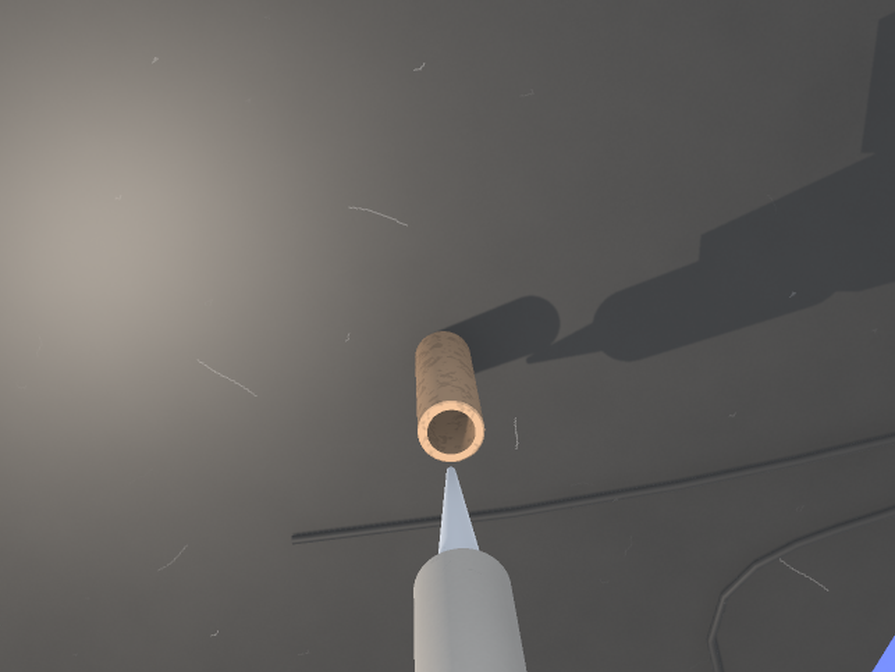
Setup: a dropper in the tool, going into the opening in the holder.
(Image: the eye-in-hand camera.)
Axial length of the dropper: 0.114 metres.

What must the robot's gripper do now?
Move the dropper 1.0 mm right and 9.2 mm towards the camera. Then guide it straight in.
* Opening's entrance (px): [451, 432]
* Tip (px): [451, 470]
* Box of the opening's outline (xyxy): [427, 409, 475, 454]
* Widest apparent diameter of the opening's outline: 48 px
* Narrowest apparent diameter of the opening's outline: 44 px
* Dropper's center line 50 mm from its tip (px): [462, 596]
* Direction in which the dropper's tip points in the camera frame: [0.03, -0.31, 0.95]
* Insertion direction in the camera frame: [0.02, -0.31, 0.95]
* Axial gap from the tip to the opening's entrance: 0.2 mm
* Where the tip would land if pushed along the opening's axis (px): [451, 470]
